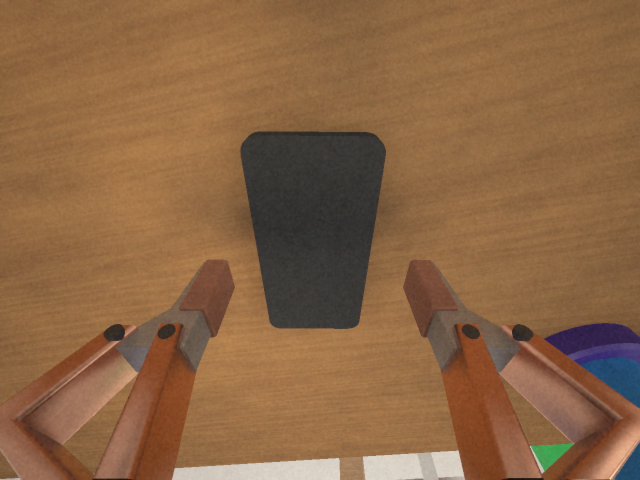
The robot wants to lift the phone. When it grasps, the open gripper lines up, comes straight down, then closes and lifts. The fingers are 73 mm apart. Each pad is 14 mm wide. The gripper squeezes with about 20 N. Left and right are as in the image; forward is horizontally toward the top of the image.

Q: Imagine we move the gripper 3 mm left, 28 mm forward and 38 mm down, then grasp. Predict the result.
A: It's held firmly, and lifts cleanly.

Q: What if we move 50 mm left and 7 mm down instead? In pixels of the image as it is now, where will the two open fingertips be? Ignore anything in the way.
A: (124, 262) and (289, 263)

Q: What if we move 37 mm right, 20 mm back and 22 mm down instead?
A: (319, 273) and (454, 273)
